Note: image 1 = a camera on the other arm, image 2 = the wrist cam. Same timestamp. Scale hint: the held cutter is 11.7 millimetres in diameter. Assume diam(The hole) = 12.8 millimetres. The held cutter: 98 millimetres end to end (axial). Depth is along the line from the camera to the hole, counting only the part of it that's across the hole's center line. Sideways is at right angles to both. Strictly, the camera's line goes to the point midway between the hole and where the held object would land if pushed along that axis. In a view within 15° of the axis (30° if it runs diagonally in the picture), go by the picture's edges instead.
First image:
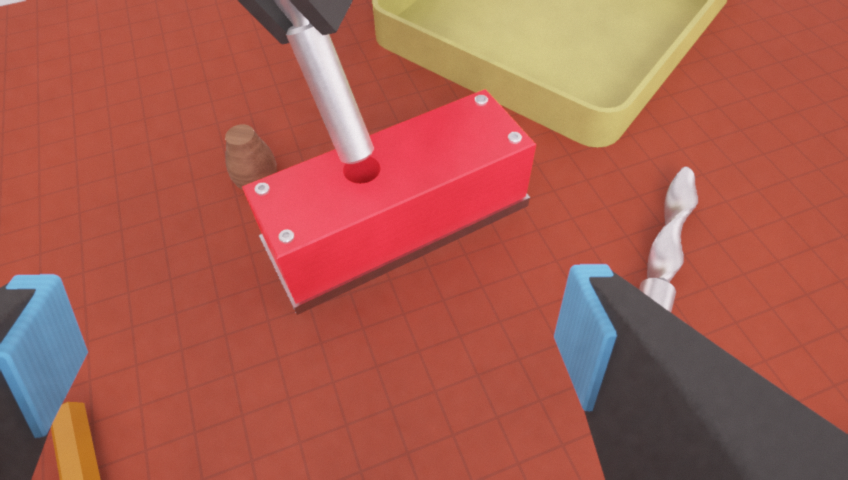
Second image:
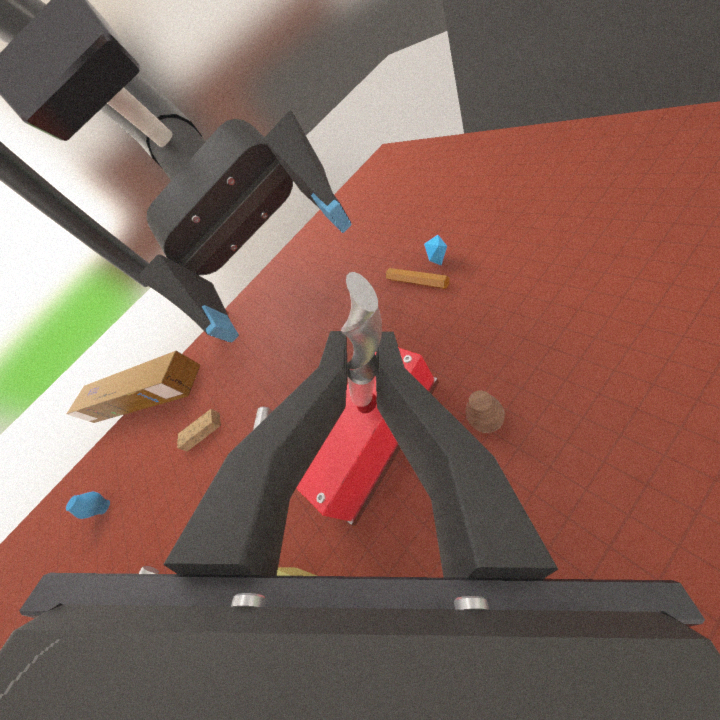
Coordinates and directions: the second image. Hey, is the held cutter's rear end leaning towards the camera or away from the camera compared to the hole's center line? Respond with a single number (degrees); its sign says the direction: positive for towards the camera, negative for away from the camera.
+28
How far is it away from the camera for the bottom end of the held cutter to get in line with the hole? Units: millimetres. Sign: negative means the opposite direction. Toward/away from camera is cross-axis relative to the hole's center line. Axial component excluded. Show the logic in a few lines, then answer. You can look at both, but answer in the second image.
The second image: leading end at (361, 396), hole at (366, 402)
The first image: leading end at (358, 157), hole at (361, 169)
Let g be the gap along the axis, d the offset away from the second image's camera, and s the offset downward in the second image
s ≈ -0.5 mm
In the second image it looks 4.5 mm out along the axis: 0.58 g + 0.81 d = 4.5
In the first image it looks 4.1 mm out along the axis: 0.67 g - 0.74 d + 0.08 s = 4.1
Solving: g = 6.9 mm, d = 0.6 mm
Answer: -0.6
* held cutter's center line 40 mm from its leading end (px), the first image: (309, 37)
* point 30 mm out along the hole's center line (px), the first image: (351, 102)
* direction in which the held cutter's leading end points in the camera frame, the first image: [0.31, 0.81, 0.49]
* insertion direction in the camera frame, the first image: [0.02, 0.57, 0.82]
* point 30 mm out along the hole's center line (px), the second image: (340, 377)
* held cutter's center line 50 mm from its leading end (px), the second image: (361, 364)
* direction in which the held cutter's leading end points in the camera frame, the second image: [0.00, 0.36, 0.93]
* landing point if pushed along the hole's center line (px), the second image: (366, 401)
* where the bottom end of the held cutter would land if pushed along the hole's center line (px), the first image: (360, 171)
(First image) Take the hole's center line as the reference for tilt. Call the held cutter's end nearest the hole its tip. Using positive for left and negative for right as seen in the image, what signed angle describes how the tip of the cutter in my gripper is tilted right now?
-13°
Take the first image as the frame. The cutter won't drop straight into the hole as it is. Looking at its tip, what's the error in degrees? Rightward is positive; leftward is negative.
+13°
